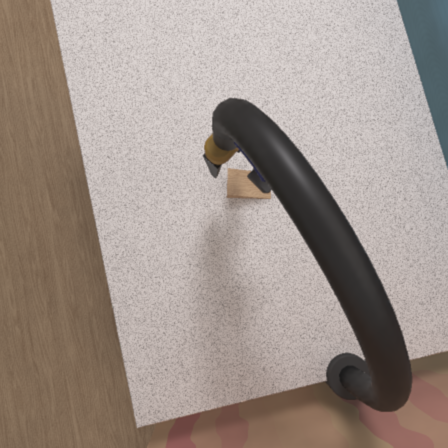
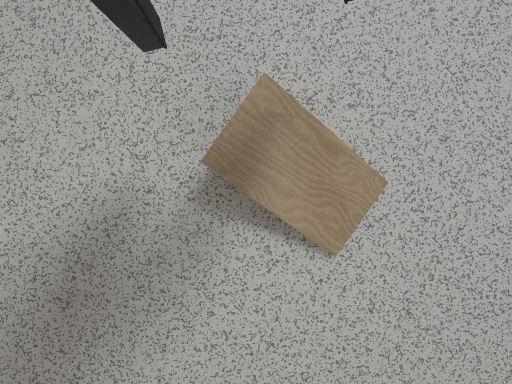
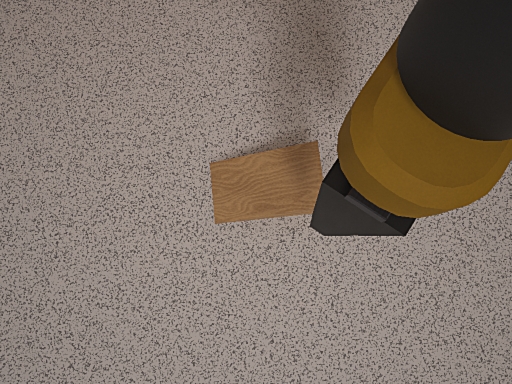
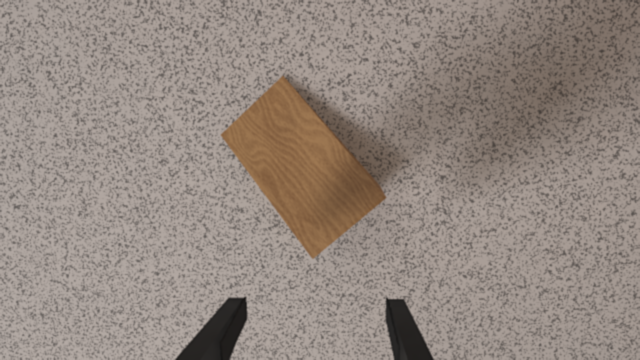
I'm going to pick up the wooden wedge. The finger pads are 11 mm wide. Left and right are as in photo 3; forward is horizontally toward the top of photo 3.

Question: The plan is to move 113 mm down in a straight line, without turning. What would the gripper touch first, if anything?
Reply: The table
